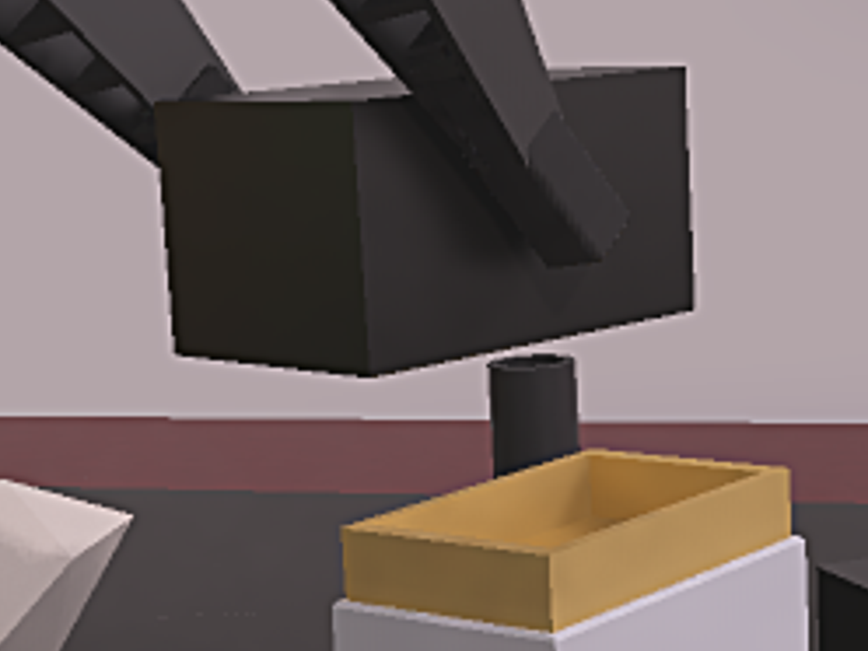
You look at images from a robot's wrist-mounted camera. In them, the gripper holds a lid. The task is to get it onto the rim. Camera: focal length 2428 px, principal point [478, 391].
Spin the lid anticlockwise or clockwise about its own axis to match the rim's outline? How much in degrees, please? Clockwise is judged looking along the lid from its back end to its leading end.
Anticlockwise, 6.6°
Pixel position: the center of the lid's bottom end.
[440, 333]
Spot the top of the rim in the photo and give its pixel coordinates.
[571, 497]
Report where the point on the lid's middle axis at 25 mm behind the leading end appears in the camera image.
[427, 126]
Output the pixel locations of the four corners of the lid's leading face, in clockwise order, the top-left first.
[173, 356], [496, 295], [695, 310], [370, 379]
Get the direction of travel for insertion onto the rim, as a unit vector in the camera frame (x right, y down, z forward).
[0.06, 0.98, 0.17]
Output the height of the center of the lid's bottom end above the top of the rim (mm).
21.2 mm
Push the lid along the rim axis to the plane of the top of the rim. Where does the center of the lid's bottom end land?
[450, 503]
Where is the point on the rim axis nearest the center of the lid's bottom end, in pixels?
[563, 326]
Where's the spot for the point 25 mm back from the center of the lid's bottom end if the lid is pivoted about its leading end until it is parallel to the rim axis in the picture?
[427, 126]
